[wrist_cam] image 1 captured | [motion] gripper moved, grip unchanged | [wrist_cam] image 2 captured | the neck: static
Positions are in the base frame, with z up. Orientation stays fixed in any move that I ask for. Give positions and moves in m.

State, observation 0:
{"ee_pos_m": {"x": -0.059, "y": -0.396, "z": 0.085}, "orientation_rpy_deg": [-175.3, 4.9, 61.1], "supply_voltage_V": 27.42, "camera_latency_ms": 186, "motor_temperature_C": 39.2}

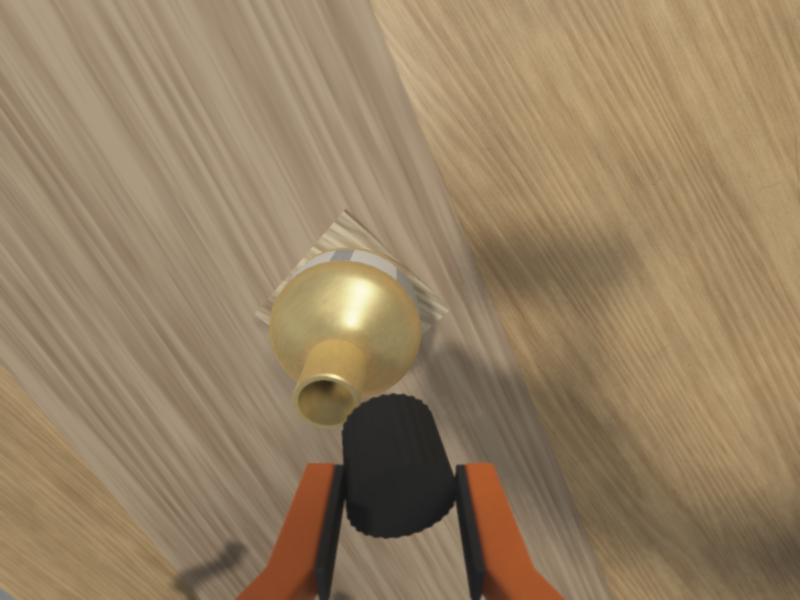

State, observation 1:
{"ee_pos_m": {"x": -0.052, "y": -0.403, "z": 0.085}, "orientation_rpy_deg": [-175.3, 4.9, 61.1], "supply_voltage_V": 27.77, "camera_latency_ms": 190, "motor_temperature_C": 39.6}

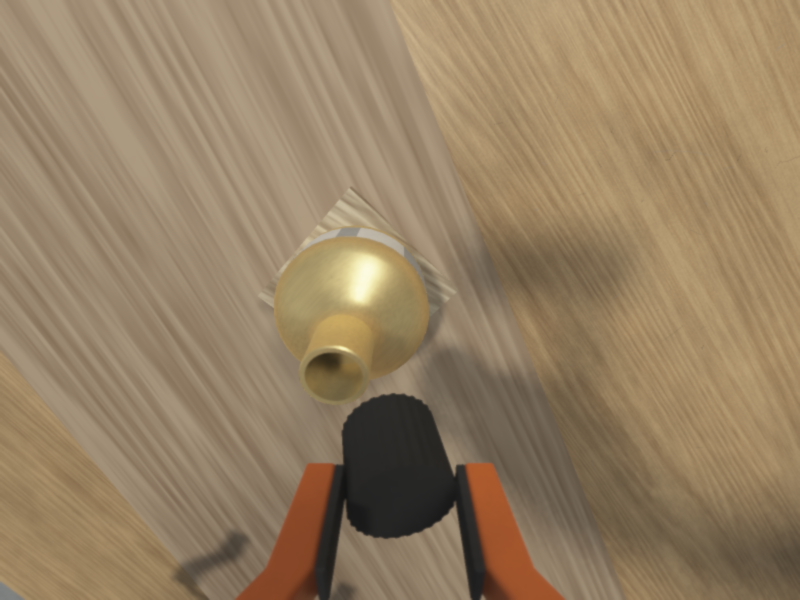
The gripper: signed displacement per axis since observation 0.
{"x": 0.007, "y": -0.007, "z": 0.000}

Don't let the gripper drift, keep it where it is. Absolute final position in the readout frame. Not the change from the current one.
{"x": -0.052, "y": -0.403, "z": 0.085}

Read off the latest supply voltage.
27.77 V
